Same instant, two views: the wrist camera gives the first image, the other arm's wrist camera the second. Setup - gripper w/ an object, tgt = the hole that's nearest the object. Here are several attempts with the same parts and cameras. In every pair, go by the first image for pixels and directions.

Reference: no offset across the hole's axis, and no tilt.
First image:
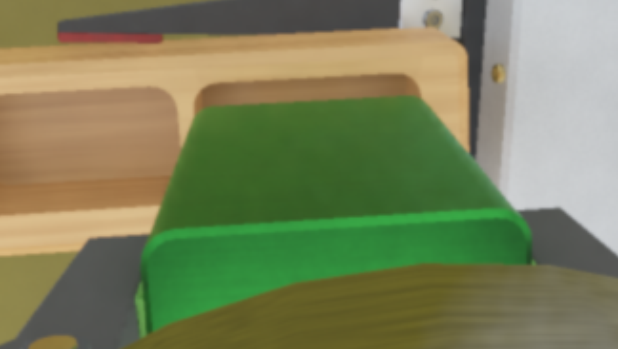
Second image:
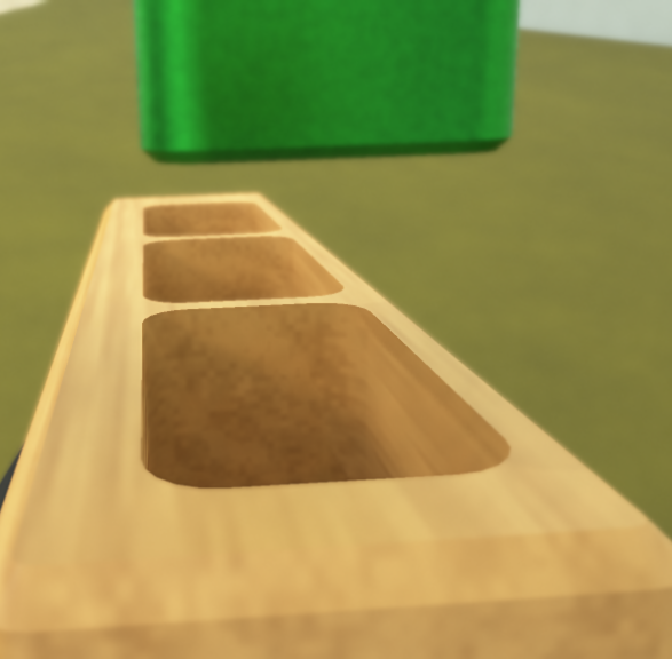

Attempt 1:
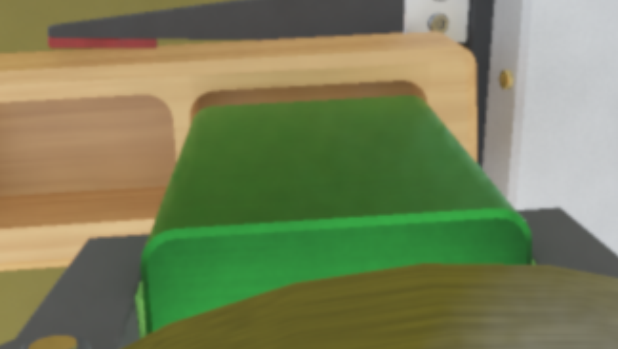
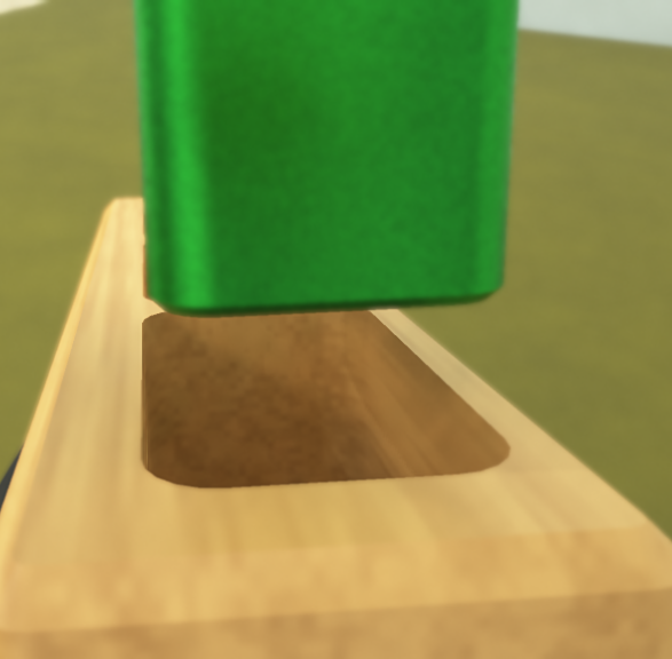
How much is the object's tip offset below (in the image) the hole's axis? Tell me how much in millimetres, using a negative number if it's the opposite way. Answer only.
0.0
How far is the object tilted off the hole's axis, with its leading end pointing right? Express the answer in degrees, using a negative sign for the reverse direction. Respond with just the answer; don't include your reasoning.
0
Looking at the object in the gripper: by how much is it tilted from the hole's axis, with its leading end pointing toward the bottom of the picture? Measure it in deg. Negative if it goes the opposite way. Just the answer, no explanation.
0
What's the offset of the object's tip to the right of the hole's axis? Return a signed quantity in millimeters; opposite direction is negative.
0.0
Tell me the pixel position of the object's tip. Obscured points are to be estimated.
(314, 160)

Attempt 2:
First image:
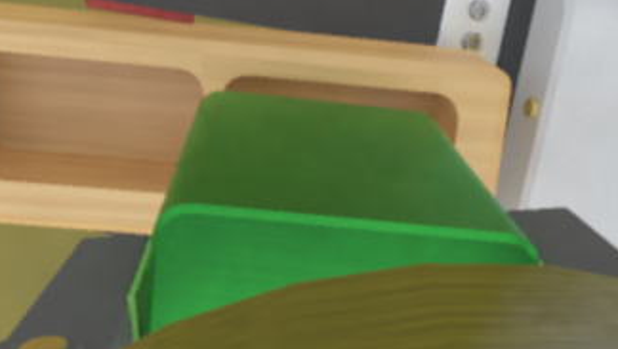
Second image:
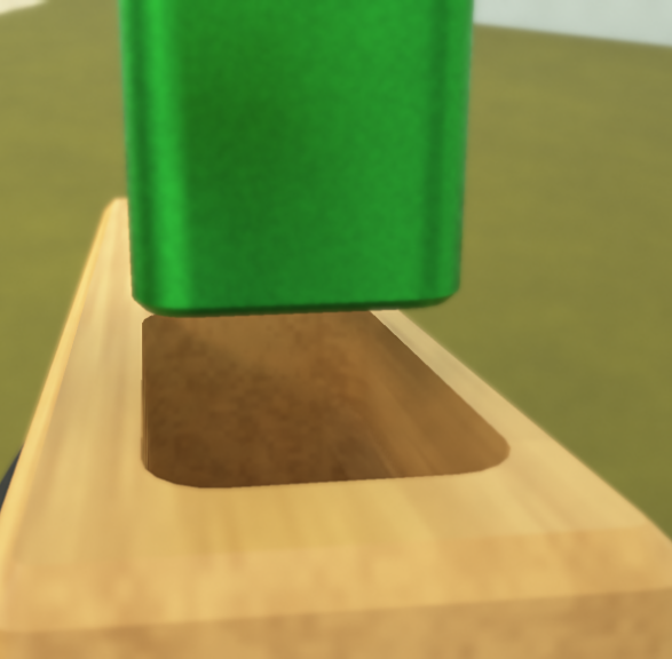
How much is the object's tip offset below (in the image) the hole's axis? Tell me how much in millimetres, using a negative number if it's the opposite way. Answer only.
0.4
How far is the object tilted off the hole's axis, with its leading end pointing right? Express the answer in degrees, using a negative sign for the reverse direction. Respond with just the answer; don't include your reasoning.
0
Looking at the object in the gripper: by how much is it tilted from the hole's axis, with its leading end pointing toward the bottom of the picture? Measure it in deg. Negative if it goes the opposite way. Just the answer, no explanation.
0
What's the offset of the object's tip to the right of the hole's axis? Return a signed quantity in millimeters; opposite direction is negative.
-5.1
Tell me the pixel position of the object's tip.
(314, 160)

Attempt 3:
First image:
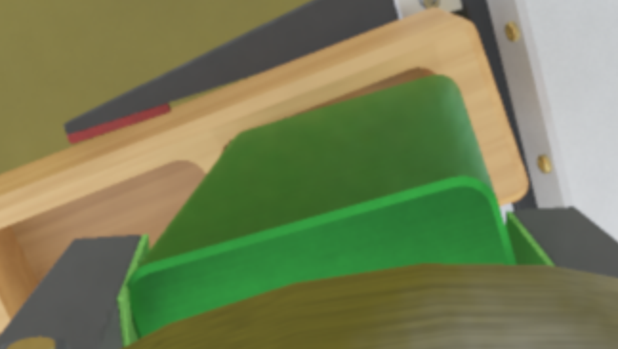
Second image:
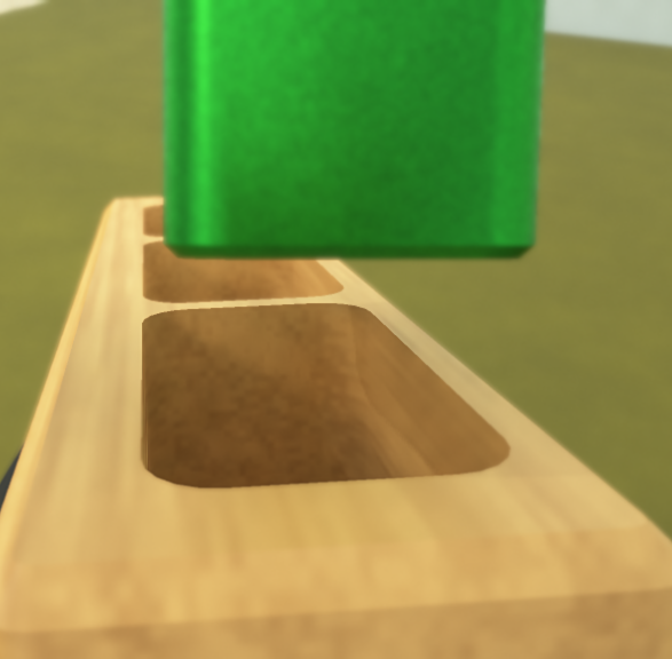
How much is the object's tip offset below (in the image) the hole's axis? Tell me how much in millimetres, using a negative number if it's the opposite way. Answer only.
-2.7
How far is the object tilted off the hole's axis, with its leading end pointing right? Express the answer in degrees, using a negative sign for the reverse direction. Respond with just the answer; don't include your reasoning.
9
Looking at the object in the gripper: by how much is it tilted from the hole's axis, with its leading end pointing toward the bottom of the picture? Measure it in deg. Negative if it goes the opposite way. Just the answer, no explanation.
-1
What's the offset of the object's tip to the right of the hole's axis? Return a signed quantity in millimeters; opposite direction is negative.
0.8
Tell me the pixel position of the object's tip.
(355, 160)

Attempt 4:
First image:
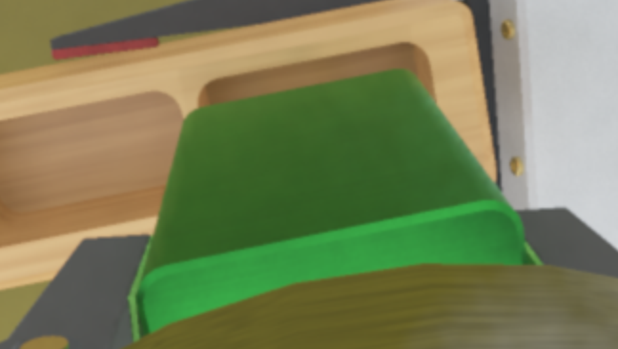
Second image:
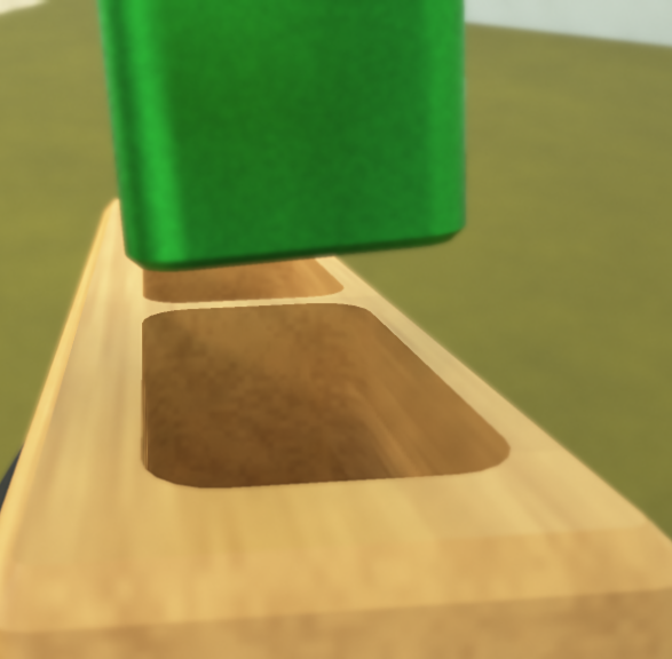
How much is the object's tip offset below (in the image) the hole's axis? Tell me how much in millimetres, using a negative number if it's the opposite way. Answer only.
2.0
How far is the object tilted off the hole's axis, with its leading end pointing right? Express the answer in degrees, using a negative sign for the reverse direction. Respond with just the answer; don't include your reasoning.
-1
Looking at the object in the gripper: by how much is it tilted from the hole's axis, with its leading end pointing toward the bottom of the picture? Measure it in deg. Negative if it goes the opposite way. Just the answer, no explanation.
-3
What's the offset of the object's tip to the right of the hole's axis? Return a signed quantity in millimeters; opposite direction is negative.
-3.0
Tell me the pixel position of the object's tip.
(309, 146)

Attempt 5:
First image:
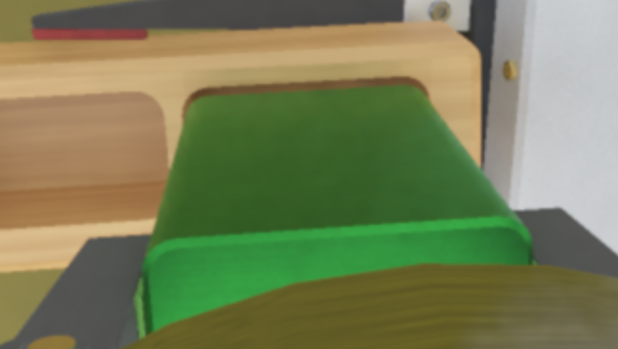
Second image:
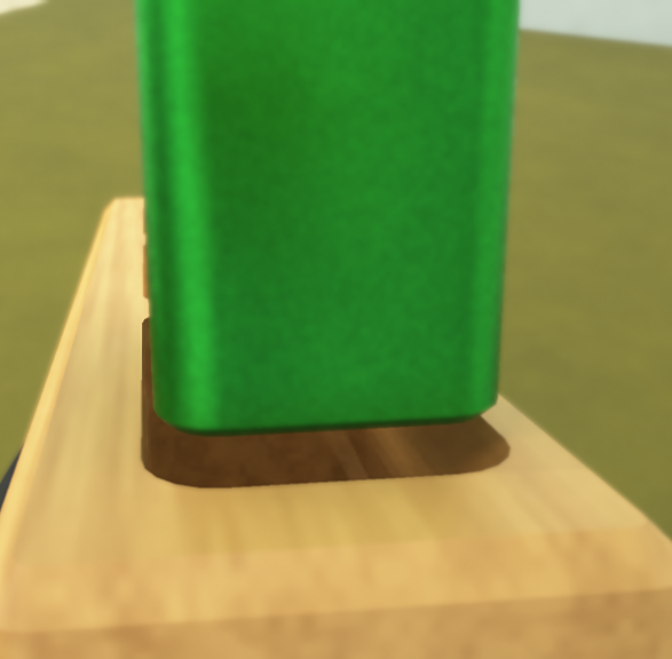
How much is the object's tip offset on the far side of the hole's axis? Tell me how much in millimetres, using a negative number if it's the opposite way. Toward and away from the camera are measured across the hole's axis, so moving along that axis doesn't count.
0.0
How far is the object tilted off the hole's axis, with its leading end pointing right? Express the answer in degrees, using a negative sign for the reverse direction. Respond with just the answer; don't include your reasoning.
0
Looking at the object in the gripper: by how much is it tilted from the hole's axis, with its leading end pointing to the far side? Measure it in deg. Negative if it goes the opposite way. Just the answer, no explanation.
0
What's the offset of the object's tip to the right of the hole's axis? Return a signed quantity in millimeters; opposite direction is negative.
-0.1
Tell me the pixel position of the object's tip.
(309, 149)
